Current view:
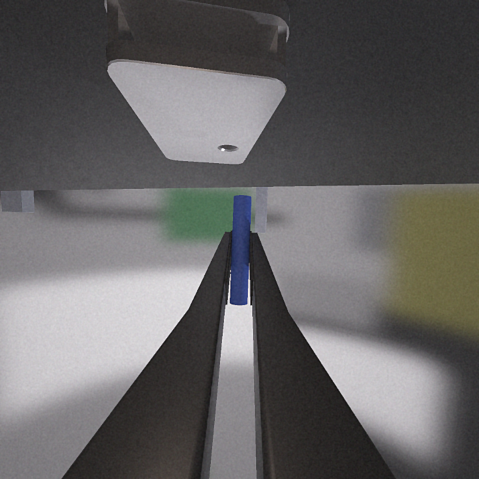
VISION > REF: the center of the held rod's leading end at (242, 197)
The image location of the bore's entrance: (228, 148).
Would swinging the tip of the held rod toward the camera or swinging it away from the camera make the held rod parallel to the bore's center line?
Toward
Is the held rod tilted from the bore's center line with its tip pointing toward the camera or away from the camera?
Away
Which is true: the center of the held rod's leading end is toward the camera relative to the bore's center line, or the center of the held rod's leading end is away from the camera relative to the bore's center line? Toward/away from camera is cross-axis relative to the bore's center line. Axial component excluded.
Toward
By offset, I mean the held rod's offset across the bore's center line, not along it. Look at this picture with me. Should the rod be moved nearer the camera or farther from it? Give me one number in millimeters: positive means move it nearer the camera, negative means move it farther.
-21.2 mm
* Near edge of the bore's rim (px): (227, 145)
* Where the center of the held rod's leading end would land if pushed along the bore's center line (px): (244, 136)
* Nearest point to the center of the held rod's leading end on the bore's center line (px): (226, 199)
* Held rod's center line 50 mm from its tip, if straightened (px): (239, 286)
